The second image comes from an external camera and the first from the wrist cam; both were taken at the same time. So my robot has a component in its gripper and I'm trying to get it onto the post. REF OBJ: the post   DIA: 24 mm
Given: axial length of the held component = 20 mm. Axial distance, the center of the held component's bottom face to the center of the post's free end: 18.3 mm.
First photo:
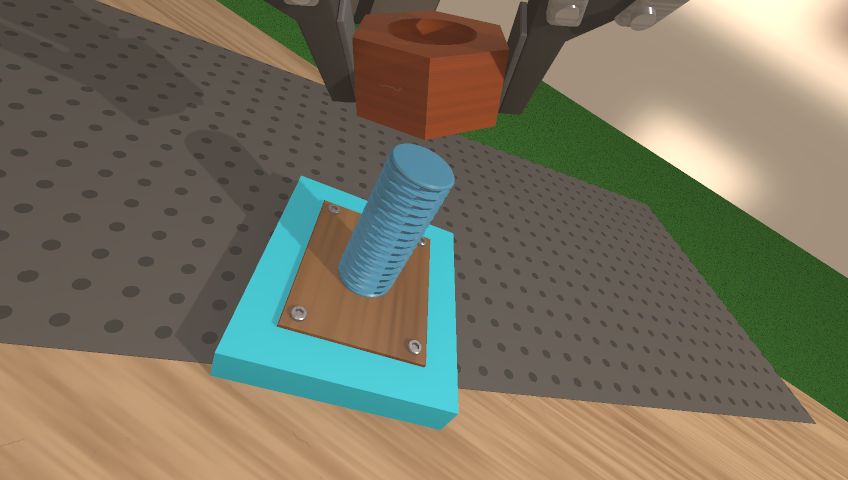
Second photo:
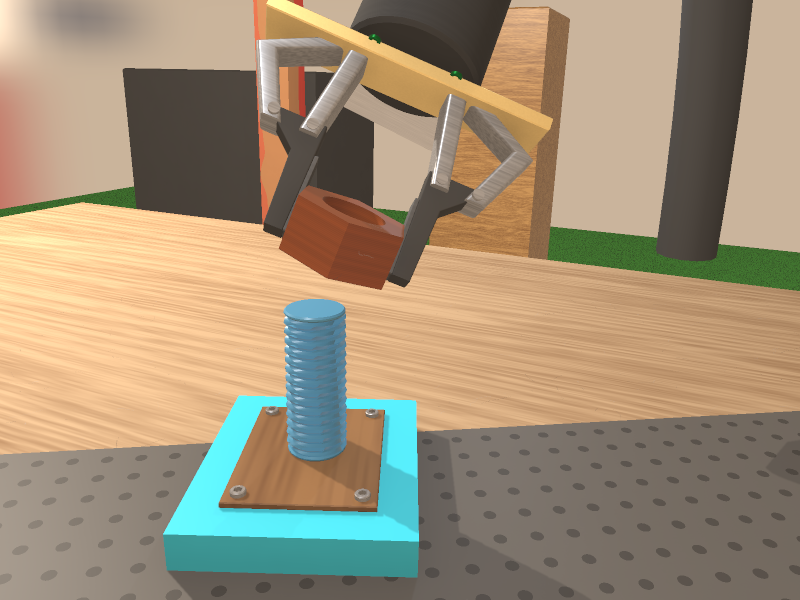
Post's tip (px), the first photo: (424, 164)
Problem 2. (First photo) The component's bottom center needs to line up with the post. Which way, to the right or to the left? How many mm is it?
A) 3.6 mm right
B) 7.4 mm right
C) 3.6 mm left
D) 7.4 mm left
B
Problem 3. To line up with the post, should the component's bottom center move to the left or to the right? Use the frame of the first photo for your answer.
Right
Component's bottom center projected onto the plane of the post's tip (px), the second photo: (334, 309)
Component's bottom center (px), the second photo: (333, 261)
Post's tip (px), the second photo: (314, 307)
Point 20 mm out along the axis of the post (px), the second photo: (313, 256)
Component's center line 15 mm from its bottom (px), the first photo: (430, 52)
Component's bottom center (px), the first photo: (427, 104)
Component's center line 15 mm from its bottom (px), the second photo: (348, 224)
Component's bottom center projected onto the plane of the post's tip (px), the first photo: (403, 154)
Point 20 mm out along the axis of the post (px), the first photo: (452, 111)
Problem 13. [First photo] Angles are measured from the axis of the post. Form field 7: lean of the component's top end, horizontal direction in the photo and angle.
Left, 21°
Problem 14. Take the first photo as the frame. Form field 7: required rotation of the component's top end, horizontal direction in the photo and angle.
Right, 21°
